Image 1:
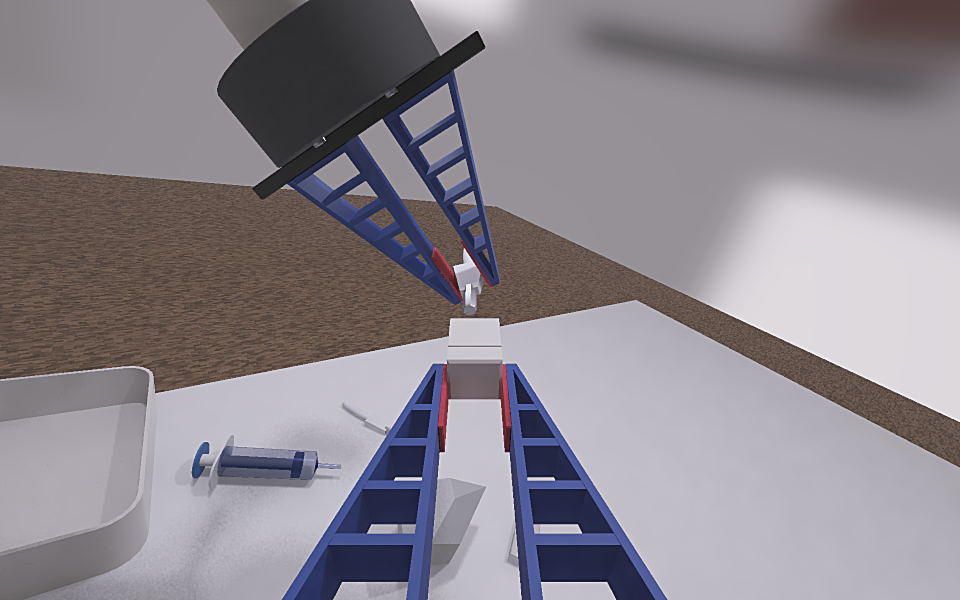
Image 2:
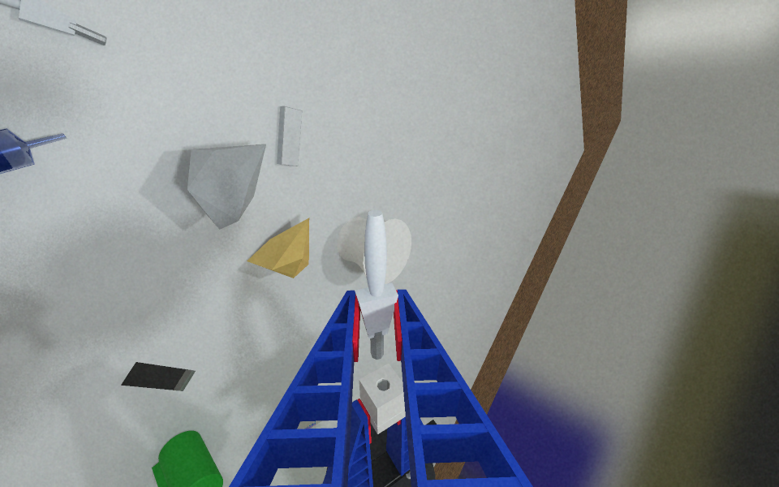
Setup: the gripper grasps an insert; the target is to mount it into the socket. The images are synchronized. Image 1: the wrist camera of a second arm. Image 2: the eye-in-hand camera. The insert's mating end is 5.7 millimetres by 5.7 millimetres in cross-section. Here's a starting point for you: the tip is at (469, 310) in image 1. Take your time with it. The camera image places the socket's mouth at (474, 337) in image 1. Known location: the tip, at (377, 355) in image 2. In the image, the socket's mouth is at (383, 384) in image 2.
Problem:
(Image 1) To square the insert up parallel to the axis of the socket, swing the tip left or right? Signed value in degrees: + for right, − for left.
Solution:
0
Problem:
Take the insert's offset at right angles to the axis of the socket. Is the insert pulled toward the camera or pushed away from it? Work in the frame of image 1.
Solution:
pushed
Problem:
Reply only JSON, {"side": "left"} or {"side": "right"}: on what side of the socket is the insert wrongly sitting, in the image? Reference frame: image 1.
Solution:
{"side": "left"}
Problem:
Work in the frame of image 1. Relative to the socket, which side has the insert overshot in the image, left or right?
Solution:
Left
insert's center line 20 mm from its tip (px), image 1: (470, 287)
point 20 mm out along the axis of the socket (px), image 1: (474, 309)
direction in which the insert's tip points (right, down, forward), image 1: [0.00, 0.52, -0.85]
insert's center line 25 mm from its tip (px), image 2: (376, 316)
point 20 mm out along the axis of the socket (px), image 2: (383, 358)
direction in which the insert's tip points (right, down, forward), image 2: [0.00, 0.84, 0.54]
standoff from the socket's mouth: 21.9 mm
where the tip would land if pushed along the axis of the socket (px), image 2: (377, 383)
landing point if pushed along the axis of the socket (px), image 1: (469, 341)
